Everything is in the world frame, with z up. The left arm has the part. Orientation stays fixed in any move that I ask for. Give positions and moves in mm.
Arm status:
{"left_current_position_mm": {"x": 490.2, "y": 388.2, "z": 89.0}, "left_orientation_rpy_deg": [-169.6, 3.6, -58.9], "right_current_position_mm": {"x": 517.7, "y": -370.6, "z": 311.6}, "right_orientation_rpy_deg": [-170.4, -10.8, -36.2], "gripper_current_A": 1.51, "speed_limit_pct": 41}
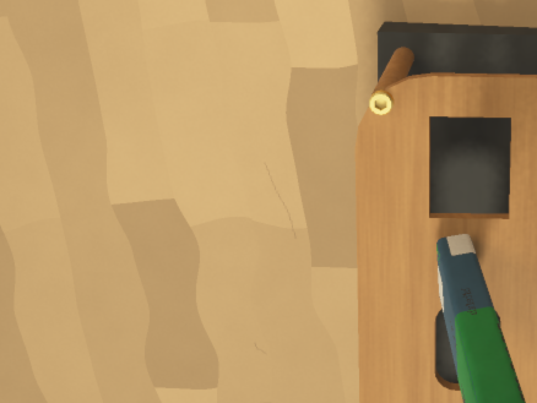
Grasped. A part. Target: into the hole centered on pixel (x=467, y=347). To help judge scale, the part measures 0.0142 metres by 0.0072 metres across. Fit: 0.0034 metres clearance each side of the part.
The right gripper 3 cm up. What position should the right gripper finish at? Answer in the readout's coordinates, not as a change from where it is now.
{"x": 517.7, "y": -370.6, "z": 341.6}
